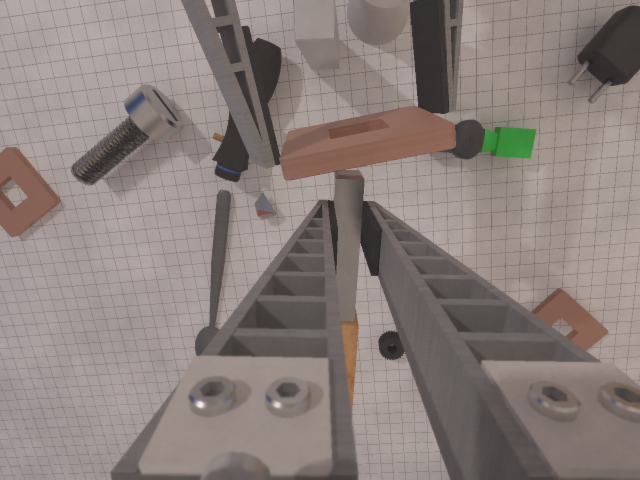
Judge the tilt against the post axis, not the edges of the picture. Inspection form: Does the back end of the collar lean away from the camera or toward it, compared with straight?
The back end leans 3° toward the camera.

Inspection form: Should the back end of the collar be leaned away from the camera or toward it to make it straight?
The back end should be leaned 3° away from the camera.

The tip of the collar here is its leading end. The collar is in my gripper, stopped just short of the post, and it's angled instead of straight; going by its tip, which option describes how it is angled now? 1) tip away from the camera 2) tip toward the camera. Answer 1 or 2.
1

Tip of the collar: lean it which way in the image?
Left

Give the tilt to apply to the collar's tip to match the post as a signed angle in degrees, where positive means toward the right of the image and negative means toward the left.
-12°

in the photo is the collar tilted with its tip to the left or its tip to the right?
right

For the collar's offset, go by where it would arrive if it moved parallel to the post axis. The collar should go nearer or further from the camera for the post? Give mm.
Nearer, 5 mm.

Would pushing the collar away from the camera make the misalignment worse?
Yes

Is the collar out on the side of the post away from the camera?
Yes

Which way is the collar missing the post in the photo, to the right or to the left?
It's missing it to the right.

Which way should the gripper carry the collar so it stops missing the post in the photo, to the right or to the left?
It should carry it to the left.

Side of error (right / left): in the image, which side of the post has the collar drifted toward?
Right
